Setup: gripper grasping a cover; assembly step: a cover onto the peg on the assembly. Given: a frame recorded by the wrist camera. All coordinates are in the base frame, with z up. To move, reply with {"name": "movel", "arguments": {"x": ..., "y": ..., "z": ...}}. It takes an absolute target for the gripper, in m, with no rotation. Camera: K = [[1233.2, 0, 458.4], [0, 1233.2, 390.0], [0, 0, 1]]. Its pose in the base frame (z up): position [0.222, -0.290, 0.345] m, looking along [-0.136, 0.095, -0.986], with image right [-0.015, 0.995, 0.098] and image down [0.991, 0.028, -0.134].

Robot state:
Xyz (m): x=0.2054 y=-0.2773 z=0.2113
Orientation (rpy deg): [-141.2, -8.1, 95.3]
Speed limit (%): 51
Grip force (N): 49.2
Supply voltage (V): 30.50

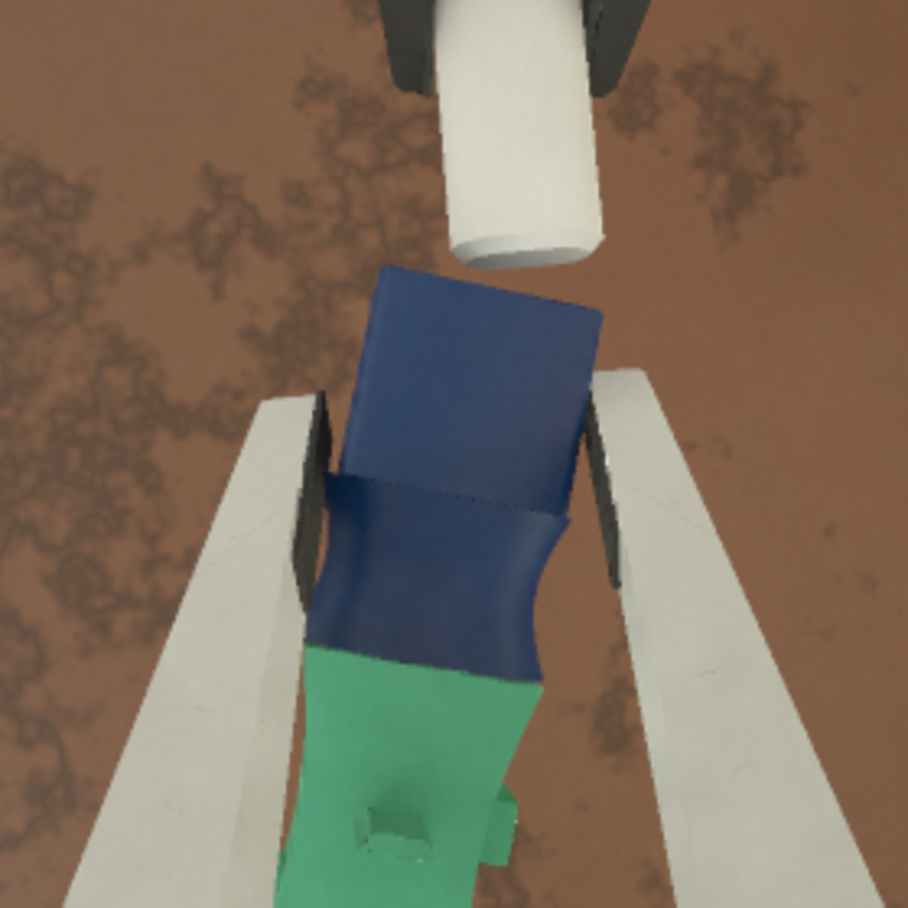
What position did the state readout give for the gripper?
x=0.2054 y=-0.2773 z=0.2113
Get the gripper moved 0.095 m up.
{"name": "movel", "arguments": {"x": 0.2054, "y": -0.2773, "z": 0.3063}}
